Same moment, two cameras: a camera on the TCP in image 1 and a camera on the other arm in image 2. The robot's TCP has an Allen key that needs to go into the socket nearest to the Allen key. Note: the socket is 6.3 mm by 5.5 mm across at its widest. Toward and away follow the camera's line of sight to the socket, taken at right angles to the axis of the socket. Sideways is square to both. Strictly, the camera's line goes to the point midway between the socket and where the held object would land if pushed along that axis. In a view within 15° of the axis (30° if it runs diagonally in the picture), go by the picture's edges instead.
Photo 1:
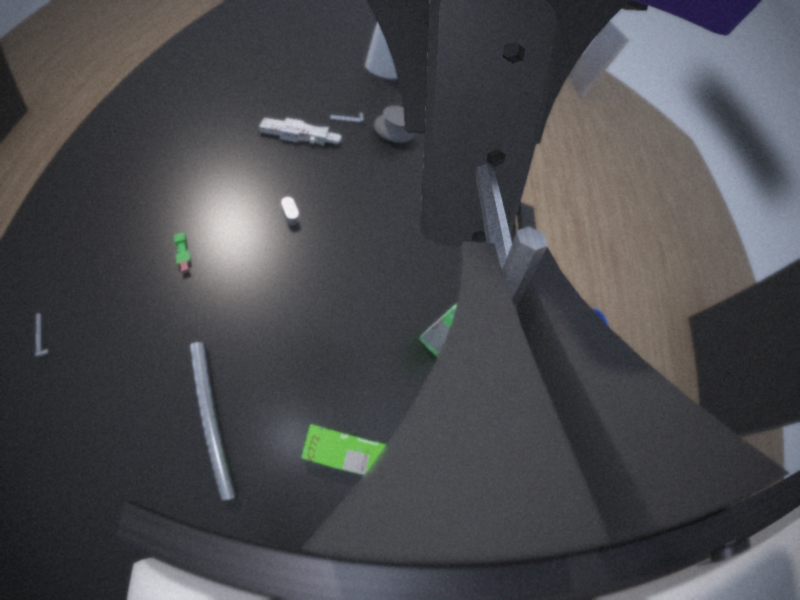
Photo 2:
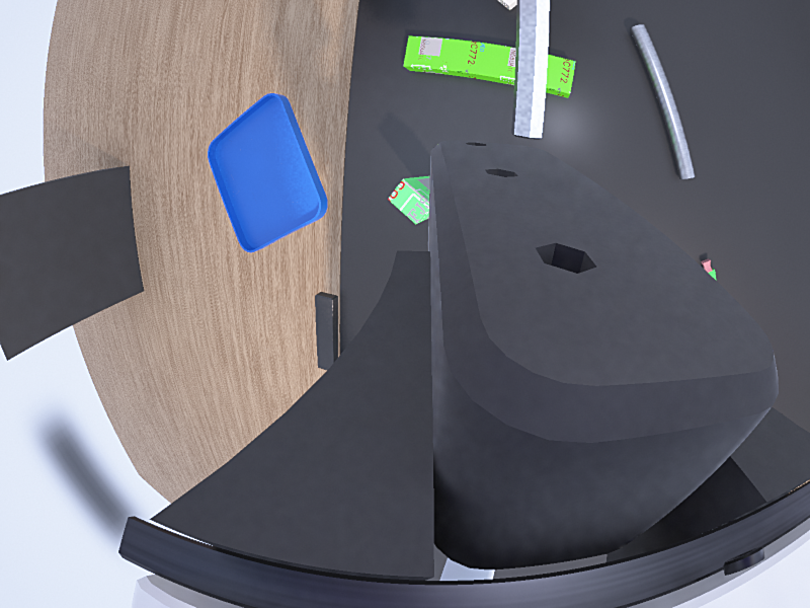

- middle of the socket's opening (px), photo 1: (496, 158)
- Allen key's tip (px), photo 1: (484, 172)
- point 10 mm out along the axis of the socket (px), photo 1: (500, 176)
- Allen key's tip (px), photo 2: (525, 136)
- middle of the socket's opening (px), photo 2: (501, 172)
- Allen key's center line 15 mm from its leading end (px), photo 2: (531, 54)
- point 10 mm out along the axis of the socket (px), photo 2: (506, 117)
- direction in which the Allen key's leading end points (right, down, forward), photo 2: [0.01, 0.82, 0.57]
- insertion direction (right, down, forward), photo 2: [0.00, 0.82, 0.57]
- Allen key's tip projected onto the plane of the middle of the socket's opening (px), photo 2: (522, 173)
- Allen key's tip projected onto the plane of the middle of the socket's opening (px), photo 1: (481, 159)
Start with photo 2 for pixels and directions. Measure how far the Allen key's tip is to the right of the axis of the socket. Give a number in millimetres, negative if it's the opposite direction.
+4
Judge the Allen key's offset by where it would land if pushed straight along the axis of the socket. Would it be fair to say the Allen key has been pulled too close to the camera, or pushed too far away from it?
pushed
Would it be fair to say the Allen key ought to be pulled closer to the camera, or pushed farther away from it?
pulled
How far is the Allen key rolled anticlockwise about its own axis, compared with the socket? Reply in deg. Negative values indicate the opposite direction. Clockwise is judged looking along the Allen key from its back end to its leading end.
-3
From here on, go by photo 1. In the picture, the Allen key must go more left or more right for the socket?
More right
